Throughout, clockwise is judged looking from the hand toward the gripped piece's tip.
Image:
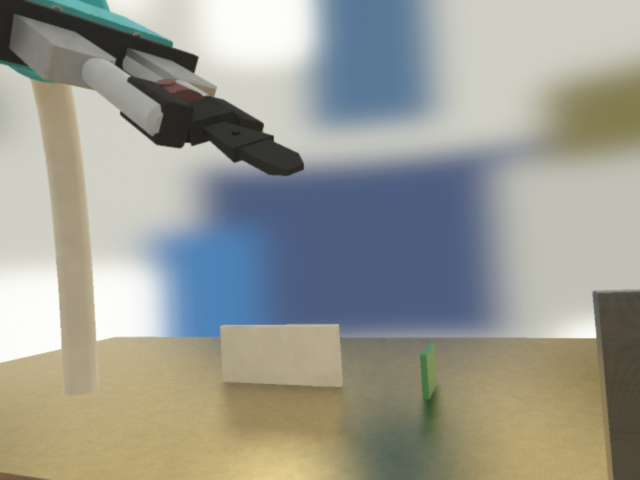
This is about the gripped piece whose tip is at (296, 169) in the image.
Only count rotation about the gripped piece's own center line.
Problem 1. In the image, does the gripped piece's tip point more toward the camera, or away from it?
Toward
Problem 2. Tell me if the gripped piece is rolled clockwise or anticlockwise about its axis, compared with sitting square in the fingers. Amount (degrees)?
Clockwise, 23.1°
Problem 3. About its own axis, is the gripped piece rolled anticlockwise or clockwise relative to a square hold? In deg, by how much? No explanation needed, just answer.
Clockwise, 23.1°
